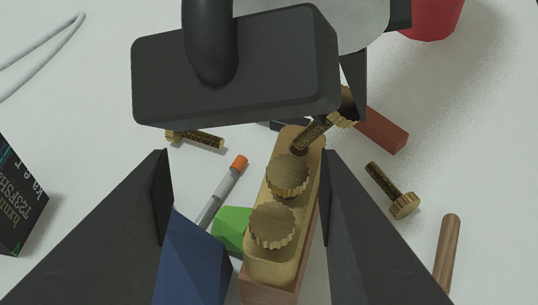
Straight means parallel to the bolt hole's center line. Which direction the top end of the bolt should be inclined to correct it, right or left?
It should be inclined to the left.
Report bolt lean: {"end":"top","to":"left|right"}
{"end":"top","to":"right"}
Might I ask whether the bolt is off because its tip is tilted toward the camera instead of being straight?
No
